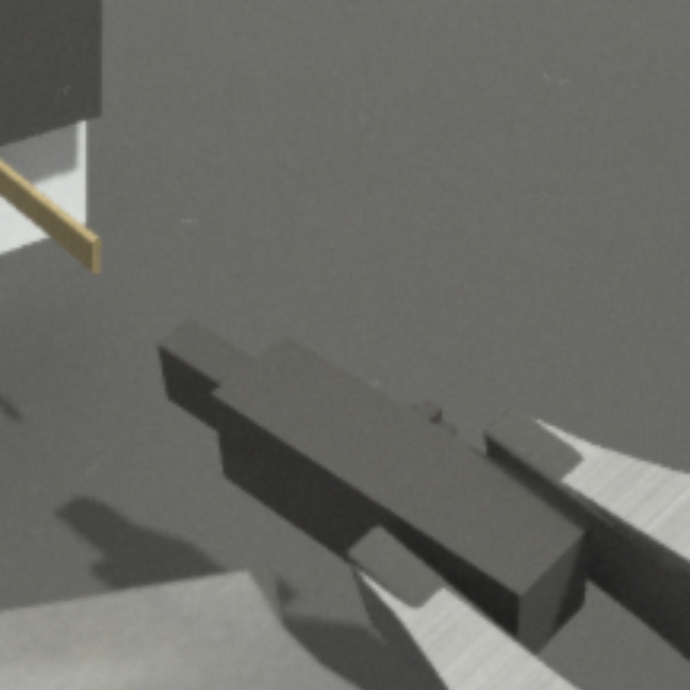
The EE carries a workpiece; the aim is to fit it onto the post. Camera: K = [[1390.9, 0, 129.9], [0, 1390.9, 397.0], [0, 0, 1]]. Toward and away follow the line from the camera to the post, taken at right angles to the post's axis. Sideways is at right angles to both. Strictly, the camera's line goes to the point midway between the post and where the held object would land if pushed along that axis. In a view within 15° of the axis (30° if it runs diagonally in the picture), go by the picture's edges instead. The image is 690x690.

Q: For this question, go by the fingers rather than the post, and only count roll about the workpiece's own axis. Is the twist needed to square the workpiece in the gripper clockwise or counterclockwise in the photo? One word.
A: counterclockwise

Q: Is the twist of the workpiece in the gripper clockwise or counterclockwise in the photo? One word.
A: clockwise

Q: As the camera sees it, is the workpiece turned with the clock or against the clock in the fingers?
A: with

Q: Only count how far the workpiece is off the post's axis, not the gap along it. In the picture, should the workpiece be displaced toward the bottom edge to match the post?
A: No

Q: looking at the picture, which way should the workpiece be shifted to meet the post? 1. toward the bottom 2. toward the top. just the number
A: 2

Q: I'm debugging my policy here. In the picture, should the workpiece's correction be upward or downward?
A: Upward

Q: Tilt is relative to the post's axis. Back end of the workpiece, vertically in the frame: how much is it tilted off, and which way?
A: 6°, up

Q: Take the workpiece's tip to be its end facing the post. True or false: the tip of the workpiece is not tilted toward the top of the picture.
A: True

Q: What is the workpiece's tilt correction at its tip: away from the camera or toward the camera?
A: The tip needs 4° away from the camera.

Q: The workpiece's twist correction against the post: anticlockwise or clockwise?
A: The twist correction is clockwise.

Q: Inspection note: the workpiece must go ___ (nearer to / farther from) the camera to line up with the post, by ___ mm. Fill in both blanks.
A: Farther from, 1 mm

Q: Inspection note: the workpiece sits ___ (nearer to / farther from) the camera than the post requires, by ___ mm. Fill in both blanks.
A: Nearer to, 1 mm
